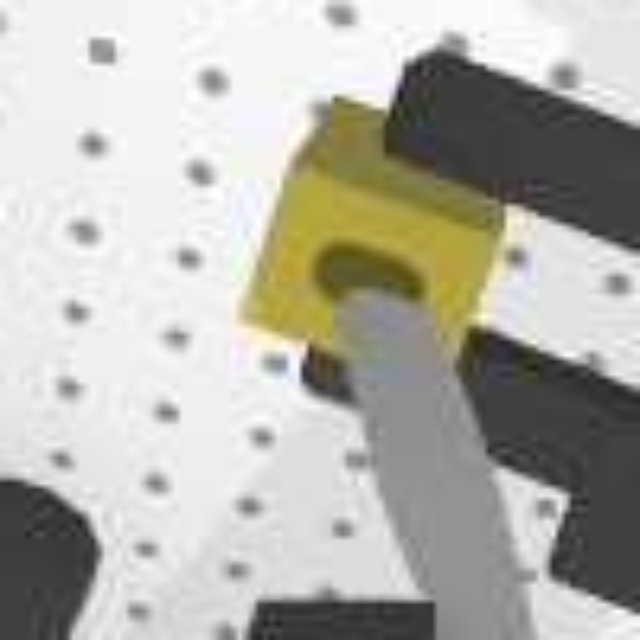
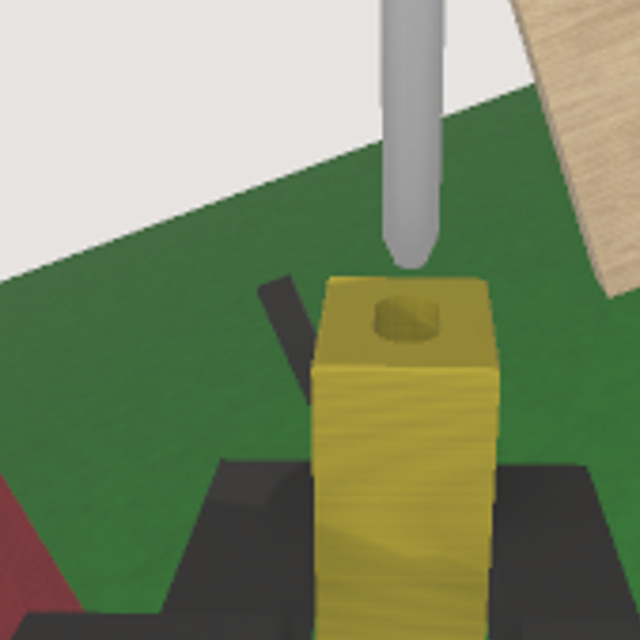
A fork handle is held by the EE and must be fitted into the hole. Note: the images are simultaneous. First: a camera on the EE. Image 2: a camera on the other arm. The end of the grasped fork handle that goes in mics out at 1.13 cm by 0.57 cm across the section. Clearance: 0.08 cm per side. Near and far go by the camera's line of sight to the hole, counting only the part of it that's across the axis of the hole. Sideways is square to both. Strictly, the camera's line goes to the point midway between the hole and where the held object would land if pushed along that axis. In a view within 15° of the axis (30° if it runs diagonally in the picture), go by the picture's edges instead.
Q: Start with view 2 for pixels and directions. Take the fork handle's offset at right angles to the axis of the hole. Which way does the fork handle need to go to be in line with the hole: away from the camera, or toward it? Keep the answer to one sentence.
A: It needs to go away from the camera.
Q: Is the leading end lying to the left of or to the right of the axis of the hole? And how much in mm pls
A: 0.3 mm right
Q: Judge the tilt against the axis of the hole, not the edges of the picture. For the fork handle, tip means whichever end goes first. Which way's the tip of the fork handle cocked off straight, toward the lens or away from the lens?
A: Away
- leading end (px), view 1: (383, 308)
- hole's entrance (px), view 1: (368, 281)
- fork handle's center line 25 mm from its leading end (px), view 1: (411, 399)
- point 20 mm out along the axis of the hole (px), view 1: (348, 332)
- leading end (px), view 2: (411, 251)
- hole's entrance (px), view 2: (407, 318)
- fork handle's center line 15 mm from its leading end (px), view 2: (412, 124)
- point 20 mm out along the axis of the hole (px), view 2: (410, 144)
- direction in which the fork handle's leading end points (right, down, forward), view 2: [-0.02, 0.81, 0.59]
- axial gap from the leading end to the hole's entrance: 9.0 mm
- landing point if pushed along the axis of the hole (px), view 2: (409, 327)
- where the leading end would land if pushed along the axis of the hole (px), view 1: (390, 286)
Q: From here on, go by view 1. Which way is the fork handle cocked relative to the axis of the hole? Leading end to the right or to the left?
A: left
